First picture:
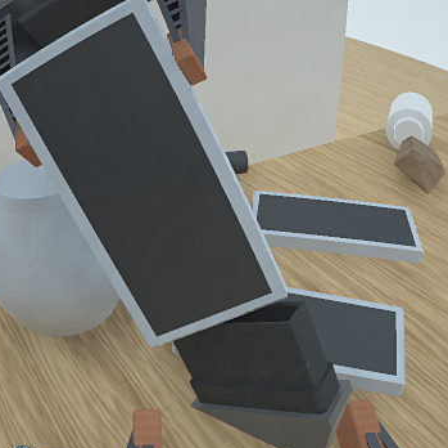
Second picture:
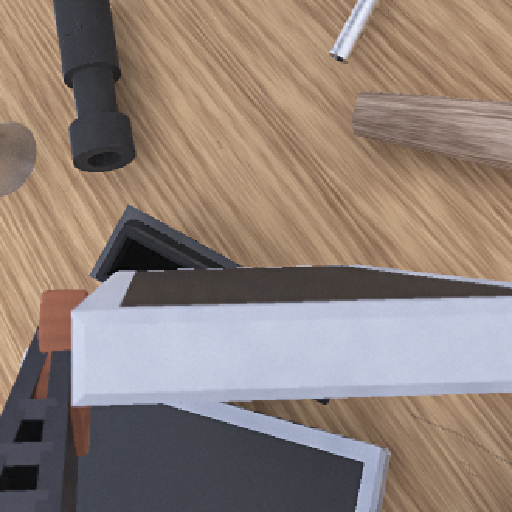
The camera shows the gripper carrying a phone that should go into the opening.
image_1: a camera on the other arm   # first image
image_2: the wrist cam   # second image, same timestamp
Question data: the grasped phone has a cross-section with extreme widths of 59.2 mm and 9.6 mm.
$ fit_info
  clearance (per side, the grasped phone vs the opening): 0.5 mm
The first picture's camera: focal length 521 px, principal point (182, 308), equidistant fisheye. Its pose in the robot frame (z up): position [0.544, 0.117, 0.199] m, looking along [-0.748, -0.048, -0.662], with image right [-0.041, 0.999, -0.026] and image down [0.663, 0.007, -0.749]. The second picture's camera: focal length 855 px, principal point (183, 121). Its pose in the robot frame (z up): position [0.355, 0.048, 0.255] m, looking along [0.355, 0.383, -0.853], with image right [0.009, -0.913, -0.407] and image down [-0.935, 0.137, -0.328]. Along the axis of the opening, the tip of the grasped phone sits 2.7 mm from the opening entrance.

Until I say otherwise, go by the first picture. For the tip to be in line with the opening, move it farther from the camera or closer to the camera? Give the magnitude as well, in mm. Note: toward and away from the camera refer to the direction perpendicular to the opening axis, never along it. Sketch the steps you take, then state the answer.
Tip at (218, 319), opening at (230, 314)
Gap along the axis ≈ 2.7 mm
Pushed straight in, it lands at (221, 325)
Its miss has a component of 6.0 px closer to the camera
Scale that way ≈ 1.09 px/mm
Offset = 6.0 / 1.09 = 5.5 mm
Final answer: Farther, 5.5 mm

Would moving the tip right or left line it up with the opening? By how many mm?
Right, 5.1 mm

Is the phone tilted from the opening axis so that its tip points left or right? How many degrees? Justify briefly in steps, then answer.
Tip at (218, 319)
50 mm back along its center line: (160, 209)
If it were straight, that would be at (166, 207)
The difference has a component of 5.9 px left
At about 2.74 px/mm, that's 5.9 / 2.74 = 2.2 mm
Its back end leans asin(2.2 / 50) = 3° that way, so its tip points right
Final answer: Right, 3°

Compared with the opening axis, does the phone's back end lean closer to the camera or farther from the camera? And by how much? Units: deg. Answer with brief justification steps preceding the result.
If it were straight, the phone would be seen about 64° from end-on
It's seen about 64° from end-on
Its back end leans 64 - 64 = 0°
Final answer: 0°

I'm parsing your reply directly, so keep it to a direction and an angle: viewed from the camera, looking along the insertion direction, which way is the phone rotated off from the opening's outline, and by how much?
counterclockwise 30°

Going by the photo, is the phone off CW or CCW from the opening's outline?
It's off 30° CCW.
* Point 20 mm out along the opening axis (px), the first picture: (211, 272)
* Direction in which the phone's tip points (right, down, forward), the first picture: [0.45, 0.80, 0.39]
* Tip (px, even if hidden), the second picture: (238, 287)
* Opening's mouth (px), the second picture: (223, 314)
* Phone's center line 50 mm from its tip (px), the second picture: (265, 302)
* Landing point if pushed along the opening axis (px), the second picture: (237, 287)

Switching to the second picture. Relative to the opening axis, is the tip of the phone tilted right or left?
Left

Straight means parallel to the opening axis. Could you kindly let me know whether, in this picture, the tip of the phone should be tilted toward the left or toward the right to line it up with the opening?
The tip should be tilted toward the right.
